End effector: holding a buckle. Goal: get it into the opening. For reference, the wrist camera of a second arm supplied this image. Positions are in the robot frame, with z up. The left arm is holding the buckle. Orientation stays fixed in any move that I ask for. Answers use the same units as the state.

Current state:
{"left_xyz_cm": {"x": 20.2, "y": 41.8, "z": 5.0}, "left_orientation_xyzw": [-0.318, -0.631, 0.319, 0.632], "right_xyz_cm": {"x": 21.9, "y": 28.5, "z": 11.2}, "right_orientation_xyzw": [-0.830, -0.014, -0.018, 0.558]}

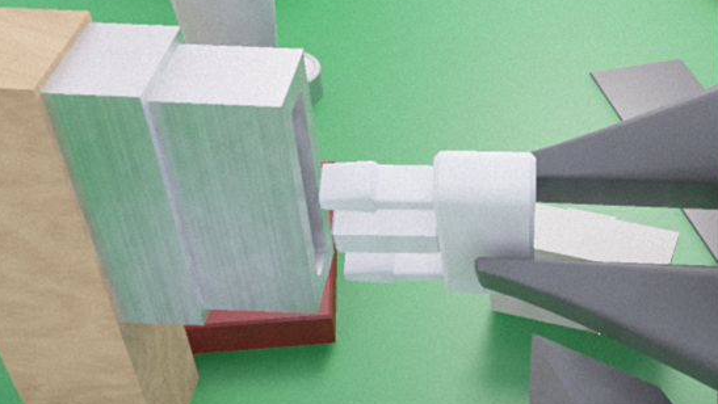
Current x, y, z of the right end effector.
{"x": 21.9, "y": 28.5, "z": 11.2}

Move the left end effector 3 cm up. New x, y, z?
{"x": 20.2, "y": 41.8, "z": 8.0}
